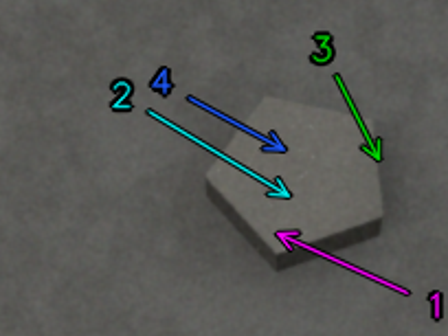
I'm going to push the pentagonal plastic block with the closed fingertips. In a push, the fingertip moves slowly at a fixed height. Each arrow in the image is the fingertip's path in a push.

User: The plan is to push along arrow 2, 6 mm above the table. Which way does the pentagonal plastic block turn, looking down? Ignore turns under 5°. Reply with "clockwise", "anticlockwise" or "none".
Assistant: anticlockwise
